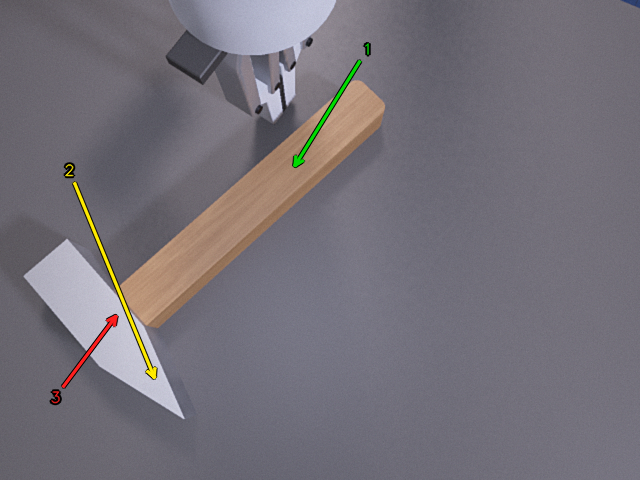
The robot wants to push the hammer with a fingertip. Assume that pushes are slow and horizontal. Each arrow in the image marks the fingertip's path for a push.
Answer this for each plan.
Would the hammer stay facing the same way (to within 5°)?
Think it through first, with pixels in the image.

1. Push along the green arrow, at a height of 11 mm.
Center of mass: [124, 309]
Path: [359, 61] to [295, 165]
Looking along the push, its line passes 35 mm left of the center of mass.
Pushing on the left turns it clockwise.
Answer: No.
